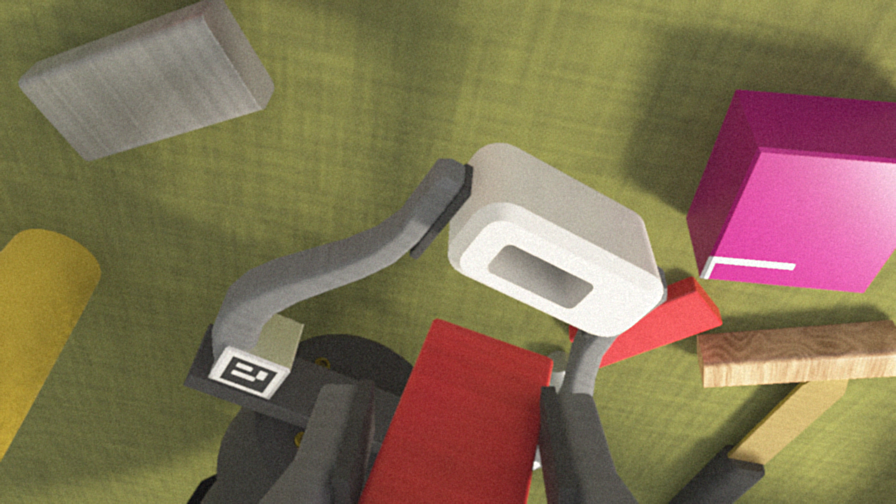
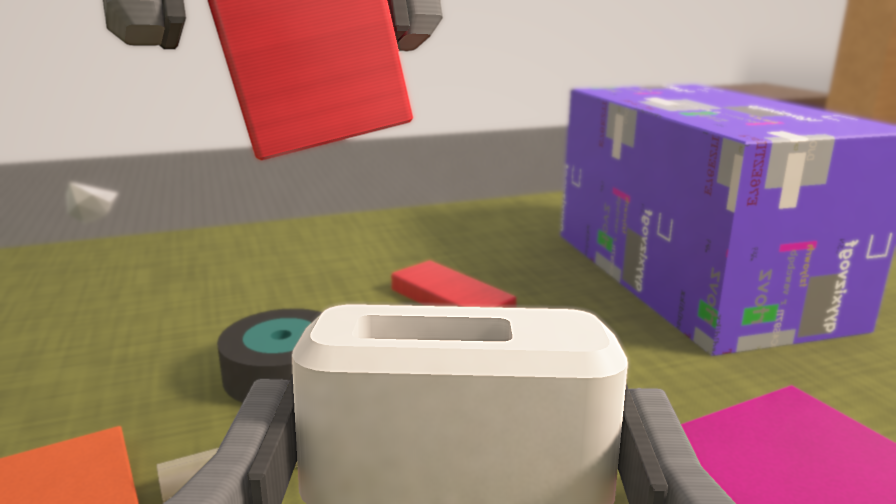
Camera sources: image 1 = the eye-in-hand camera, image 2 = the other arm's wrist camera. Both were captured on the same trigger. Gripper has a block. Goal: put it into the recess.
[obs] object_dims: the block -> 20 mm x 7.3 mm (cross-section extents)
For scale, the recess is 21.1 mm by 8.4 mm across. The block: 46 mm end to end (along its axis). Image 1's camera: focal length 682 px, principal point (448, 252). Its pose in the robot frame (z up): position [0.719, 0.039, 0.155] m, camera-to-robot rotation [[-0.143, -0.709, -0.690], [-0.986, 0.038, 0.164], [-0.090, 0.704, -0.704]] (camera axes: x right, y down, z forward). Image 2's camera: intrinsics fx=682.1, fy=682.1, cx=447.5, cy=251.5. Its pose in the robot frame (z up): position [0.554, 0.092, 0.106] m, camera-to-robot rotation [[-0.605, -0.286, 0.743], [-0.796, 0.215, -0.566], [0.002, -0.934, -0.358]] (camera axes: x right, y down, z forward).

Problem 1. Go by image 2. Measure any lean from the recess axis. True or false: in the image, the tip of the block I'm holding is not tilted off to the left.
True
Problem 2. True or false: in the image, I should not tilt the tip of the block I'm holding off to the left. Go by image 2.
False
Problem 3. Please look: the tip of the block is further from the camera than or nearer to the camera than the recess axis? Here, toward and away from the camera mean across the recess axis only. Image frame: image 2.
Further
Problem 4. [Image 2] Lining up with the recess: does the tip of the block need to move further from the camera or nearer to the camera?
Nearer
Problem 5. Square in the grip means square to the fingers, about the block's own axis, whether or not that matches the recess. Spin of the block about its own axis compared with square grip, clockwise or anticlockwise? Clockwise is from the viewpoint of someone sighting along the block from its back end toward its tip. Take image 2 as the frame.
Clockwise
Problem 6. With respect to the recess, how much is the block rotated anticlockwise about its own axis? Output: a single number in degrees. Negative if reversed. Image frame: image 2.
+18
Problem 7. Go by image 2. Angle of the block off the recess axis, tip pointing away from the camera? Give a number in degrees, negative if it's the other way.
+1
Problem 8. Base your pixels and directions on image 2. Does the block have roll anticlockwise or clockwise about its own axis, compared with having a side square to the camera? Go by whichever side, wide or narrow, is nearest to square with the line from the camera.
Anticlockwise
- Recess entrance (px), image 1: (540, 278)
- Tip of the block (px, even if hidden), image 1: (488, 351)
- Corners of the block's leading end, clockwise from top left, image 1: (436, 317), (551, 358), (539, 383), (428, 344)
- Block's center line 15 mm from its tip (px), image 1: (467, 423)
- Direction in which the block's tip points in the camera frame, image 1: [0.25, -0.57, 0.78]
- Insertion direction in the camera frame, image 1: [0.04, -0.65, 0.76]
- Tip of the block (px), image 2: (334, 139)
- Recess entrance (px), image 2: (432, 327)
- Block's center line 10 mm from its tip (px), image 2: (313, 58)
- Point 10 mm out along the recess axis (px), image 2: (433, 256)
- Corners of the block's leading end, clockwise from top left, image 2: (258, 155), (400, 119), (412, 122), (260, 161)
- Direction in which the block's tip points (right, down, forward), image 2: [0.21, 0.93, 0.31]
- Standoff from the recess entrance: 25.0 mm
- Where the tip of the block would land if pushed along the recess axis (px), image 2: (340, 324)
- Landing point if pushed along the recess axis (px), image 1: (487, 249)
